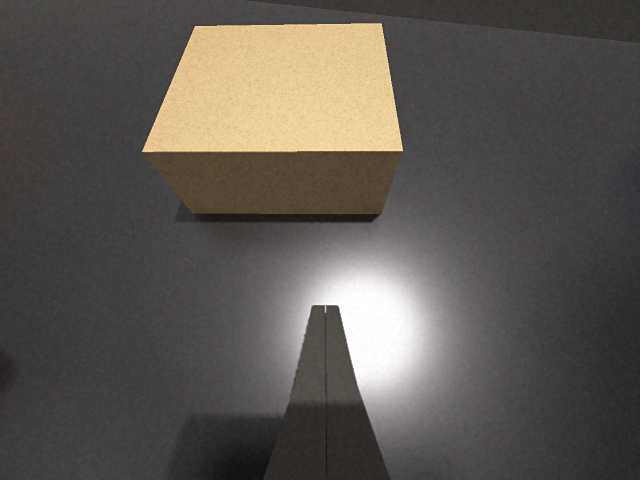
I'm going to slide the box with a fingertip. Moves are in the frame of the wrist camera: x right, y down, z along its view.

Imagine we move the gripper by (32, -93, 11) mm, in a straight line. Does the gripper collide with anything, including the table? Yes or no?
Yes

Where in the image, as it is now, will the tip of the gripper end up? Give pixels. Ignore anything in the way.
(393, 106)

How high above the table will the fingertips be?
44 mm

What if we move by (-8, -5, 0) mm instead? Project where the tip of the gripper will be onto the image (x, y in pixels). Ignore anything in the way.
(308, 297)
